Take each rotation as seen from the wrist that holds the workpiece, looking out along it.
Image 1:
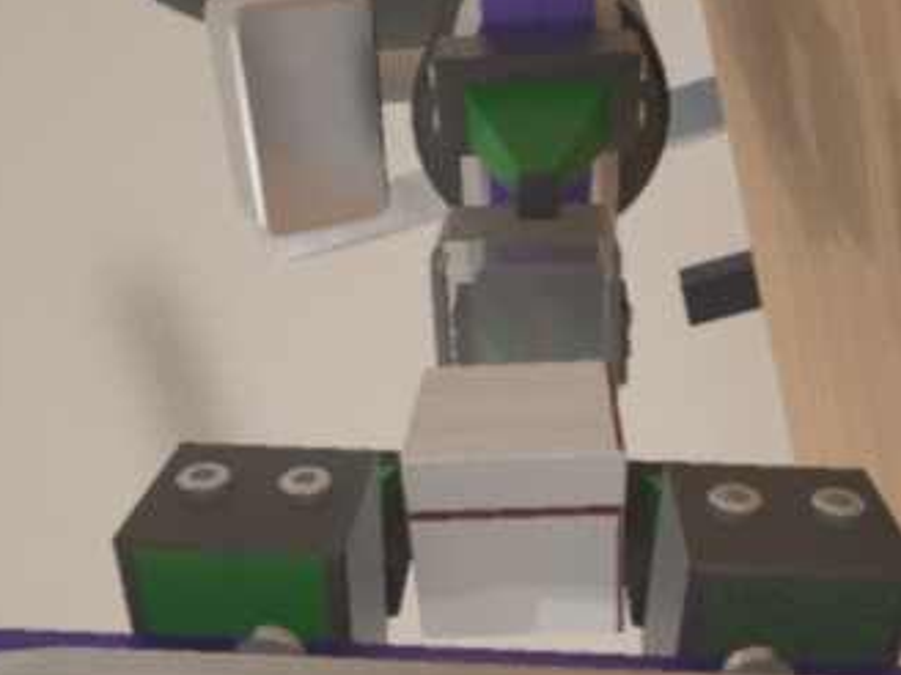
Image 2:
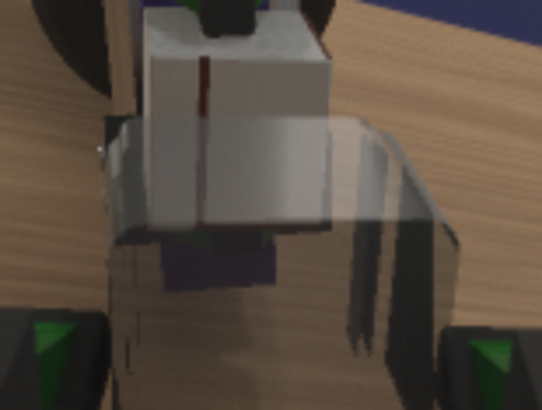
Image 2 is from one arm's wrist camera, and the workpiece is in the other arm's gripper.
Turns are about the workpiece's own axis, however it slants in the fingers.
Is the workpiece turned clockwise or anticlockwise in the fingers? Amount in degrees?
5° anticlockwise

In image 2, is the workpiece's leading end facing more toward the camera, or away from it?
toward

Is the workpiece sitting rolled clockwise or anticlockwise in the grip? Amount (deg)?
5° anticlockwise

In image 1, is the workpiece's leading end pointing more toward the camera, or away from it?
away
